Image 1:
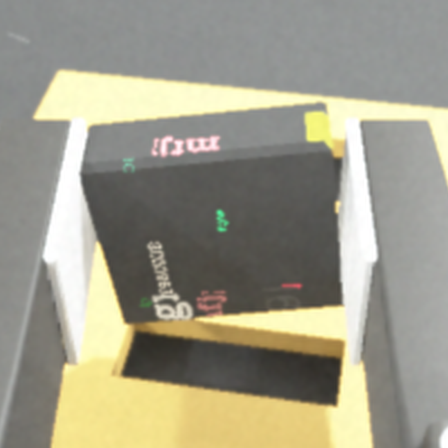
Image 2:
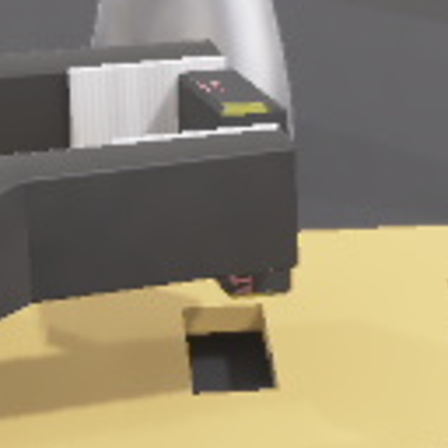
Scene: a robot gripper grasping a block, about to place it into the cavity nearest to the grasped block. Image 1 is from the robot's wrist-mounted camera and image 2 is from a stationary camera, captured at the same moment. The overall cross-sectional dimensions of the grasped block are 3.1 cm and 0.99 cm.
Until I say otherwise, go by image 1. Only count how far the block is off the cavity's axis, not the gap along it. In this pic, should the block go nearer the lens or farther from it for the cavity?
Nearer
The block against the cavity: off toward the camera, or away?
away
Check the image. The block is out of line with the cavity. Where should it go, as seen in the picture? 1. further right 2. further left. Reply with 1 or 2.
2
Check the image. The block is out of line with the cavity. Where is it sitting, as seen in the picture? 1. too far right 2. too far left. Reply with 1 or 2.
1
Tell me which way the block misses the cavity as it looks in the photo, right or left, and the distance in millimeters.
Right, 1 millimeter
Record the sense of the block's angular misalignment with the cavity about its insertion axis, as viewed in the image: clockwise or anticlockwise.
anticlockwise
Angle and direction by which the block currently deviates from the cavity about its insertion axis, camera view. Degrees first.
10° counterclockwise
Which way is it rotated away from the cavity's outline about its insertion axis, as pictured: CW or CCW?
CCW
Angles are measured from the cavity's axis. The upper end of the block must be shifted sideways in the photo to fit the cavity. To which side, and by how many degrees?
Right, 7°
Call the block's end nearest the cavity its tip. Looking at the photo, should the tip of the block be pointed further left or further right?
It should be pointed further left.
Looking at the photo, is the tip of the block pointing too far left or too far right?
It's pointing too far right.
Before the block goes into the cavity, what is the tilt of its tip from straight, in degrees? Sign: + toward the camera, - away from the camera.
+2°
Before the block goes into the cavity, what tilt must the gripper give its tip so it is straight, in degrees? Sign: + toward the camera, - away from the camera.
-2°
